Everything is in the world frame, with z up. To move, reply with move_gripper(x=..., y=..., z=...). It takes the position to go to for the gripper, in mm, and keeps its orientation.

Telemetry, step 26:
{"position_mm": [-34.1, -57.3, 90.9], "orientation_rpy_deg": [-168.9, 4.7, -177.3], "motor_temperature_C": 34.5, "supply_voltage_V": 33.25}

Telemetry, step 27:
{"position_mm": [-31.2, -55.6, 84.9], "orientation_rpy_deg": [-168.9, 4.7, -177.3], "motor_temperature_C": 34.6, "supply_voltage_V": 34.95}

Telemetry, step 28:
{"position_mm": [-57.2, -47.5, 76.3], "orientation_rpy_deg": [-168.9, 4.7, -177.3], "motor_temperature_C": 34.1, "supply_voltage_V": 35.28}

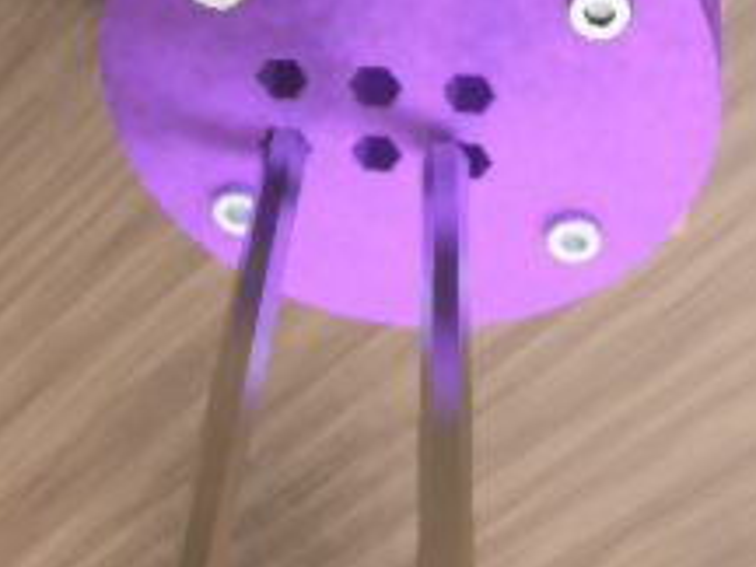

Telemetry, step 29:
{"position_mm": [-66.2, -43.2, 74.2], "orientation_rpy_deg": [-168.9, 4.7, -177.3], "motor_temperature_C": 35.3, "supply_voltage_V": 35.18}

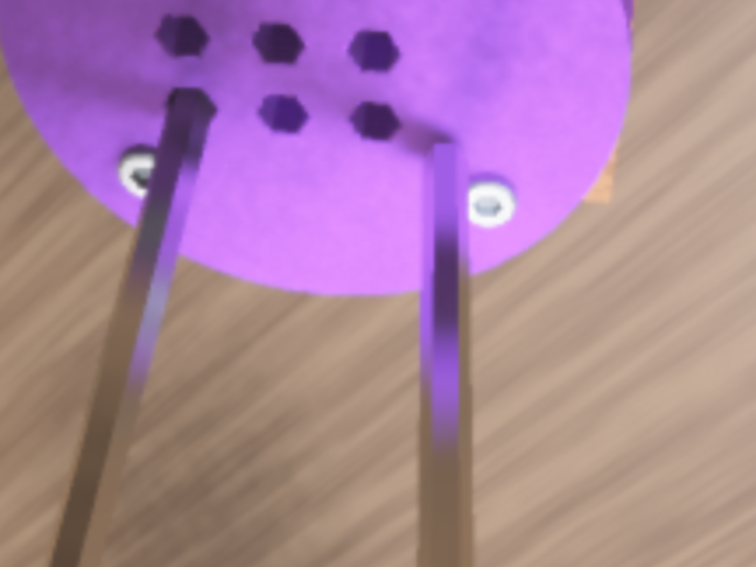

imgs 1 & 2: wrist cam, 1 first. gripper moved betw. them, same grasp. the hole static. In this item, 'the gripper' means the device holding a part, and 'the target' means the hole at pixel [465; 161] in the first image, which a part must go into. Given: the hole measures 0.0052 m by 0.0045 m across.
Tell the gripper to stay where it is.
move_gripper(x=-66.2, y=-43.2, z=74.2)

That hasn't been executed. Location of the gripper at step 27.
[-31.2, -55.6, 84.9]

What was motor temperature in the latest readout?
35.3 C
